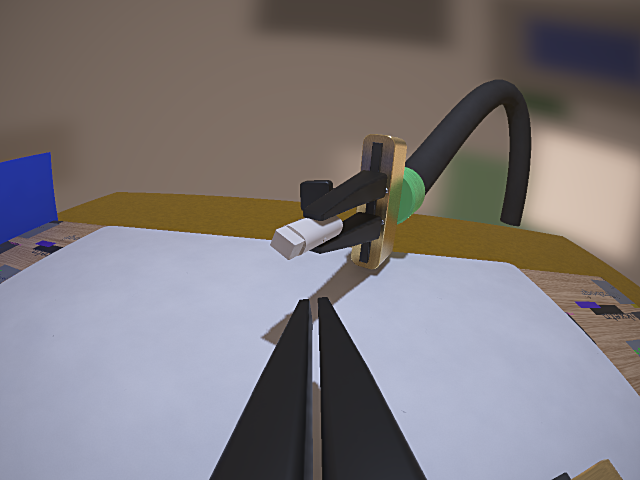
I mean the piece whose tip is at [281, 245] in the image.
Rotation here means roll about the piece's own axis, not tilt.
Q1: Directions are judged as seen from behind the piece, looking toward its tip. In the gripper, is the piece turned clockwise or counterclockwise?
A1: Counterclockwise
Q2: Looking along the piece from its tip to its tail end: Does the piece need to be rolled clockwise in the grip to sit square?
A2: No
